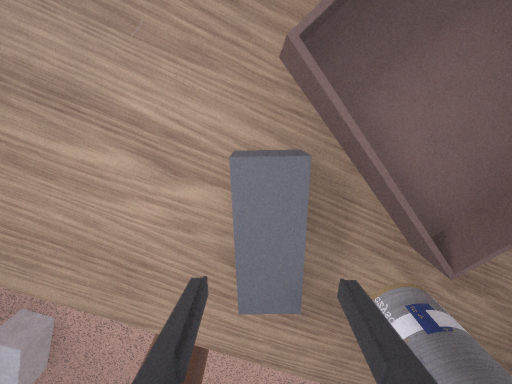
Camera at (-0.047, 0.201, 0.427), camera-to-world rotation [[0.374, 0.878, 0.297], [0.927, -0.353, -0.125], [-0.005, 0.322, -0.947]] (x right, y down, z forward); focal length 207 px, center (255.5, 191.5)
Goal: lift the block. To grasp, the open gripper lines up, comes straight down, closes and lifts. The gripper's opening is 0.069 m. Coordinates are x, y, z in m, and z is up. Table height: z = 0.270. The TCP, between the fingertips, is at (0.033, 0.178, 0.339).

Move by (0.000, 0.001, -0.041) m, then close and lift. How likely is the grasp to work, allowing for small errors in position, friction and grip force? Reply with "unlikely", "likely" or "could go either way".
could go either way

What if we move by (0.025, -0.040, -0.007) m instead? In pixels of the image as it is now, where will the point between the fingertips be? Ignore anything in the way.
(225, 326)

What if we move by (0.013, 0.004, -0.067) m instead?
(277, 237)

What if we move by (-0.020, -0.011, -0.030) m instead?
(243, 233)

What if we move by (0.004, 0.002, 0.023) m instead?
(283, 330)

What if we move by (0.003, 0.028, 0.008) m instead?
(330, 285)

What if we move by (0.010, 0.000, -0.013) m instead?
(277, 281)

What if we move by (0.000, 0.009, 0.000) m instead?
(289, 281)
